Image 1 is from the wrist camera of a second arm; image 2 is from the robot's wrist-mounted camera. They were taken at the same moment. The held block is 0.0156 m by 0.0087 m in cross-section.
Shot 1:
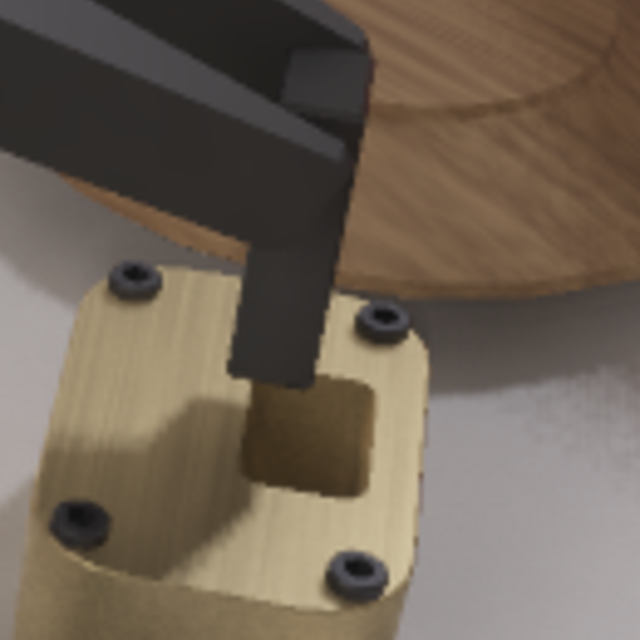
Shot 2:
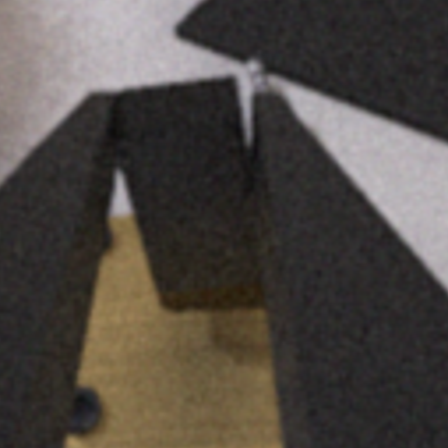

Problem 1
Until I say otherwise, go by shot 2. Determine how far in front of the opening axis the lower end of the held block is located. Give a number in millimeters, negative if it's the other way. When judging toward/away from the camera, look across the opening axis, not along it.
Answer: 5

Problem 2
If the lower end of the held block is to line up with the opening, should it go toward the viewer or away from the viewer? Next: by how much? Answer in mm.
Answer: Away, 5 mm

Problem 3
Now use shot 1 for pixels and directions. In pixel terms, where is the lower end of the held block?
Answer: (274, 349)

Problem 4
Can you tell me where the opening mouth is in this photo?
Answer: (308, 431)

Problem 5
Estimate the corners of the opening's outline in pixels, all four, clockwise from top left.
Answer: (254, 362), (379, 384), (367, 504), (235, 480)

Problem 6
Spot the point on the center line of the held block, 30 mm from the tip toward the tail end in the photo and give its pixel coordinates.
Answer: (326, 81)

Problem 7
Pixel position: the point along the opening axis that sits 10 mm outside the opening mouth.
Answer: (325, 354)

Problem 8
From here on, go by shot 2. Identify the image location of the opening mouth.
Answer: (224, 271)

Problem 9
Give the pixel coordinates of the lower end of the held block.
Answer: (211, 263)

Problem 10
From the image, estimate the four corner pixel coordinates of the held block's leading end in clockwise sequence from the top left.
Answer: (162, 246), (261, 236), (264, 281), (160, 292)

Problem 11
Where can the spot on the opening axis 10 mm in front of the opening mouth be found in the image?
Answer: (223, 225)

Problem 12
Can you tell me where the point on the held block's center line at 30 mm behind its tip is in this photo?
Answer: (174, 105)

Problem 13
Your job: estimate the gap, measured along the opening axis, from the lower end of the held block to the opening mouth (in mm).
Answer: 8 mm

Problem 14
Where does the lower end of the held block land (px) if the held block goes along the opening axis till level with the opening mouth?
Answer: (213, 300)

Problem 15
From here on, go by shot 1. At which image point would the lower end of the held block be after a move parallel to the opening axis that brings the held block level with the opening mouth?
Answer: (262, 411)

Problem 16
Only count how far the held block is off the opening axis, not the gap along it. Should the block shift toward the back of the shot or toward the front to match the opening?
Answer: Toward the front

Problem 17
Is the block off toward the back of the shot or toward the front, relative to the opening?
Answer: Toward the back
